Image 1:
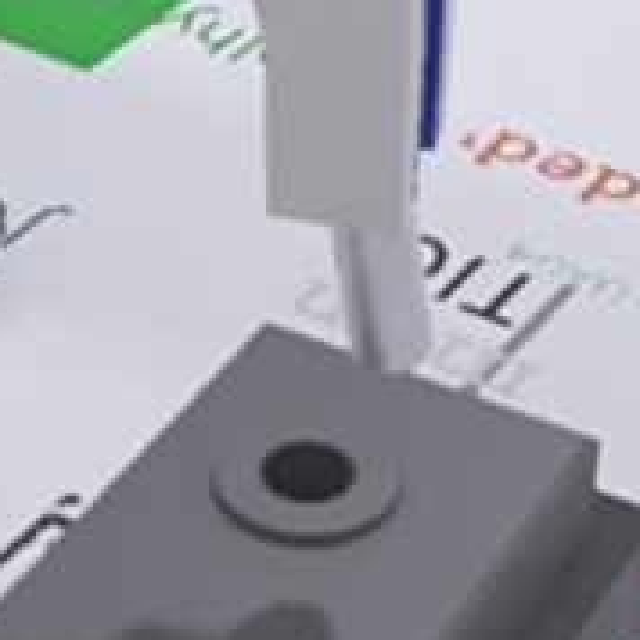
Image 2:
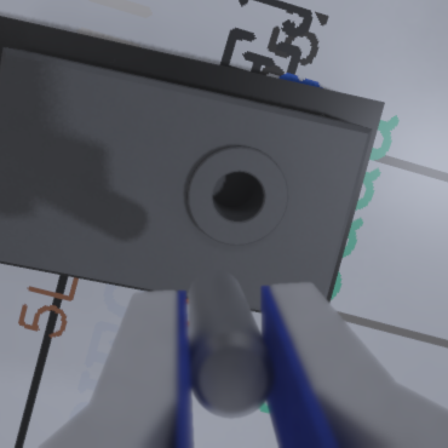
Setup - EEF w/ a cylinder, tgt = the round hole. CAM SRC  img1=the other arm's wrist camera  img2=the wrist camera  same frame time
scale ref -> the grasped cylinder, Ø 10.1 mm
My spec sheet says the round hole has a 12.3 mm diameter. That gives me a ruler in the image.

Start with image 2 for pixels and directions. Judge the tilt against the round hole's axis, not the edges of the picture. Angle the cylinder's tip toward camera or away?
toward

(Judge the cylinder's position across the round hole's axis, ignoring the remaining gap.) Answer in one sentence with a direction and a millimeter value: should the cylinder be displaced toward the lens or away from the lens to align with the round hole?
It should be displaced 9.4 mm toward the lens.

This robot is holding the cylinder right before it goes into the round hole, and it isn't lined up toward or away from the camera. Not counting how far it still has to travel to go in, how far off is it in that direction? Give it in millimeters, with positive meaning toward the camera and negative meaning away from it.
-9.4 mm
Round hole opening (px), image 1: (307, 470)
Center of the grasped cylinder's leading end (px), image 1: (393, 354)
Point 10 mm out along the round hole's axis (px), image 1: (309, 409)
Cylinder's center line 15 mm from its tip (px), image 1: (376, 249)
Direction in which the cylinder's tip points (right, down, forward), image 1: [0.17, 0.82, 0.55]
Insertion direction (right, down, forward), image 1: [0.00, 0.81, 0.59]
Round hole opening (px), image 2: (238, 197)
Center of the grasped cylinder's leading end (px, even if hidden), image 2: (214, 294)
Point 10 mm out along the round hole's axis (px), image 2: (243, 208)
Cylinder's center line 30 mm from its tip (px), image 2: (228, 355)
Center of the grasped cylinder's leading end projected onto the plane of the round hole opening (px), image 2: (206, 246)
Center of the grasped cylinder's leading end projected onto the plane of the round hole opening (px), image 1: (383, 527)

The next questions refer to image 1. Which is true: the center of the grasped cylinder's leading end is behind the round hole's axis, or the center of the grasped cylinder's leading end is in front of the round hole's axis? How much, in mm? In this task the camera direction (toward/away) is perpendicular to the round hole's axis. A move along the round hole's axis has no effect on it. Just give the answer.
In front, 10.2 mm

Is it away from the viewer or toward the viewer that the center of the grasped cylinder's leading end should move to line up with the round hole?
Away

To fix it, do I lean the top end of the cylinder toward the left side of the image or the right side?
Right side

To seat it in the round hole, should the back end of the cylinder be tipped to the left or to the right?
right
